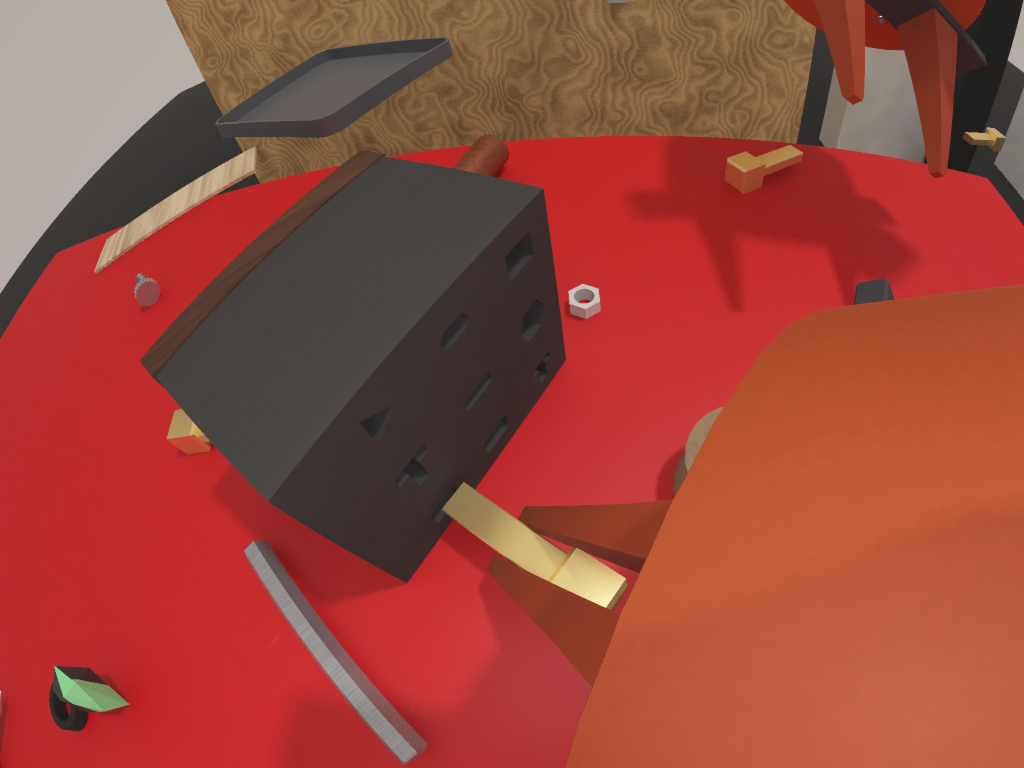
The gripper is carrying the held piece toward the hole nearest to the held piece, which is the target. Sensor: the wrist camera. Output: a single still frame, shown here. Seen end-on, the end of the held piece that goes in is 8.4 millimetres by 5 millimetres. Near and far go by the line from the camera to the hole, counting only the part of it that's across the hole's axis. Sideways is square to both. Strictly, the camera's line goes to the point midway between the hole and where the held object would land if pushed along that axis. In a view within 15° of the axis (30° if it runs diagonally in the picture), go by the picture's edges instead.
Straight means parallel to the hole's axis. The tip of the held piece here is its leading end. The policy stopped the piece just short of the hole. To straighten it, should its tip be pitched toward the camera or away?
Its tip should be pitched toward the camera.
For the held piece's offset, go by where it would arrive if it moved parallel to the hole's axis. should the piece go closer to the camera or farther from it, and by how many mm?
farther from the camera, 3.4 mm
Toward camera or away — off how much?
3.4 mm toward the camera.
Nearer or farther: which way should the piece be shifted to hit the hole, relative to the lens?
Farther
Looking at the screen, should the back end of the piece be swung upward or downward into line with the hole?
upward
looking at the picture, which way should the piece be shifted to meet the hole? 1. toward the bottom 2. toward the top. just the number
1
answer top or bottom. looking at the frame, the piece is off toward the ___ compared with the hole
top
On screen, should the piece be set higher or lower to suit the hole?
lower
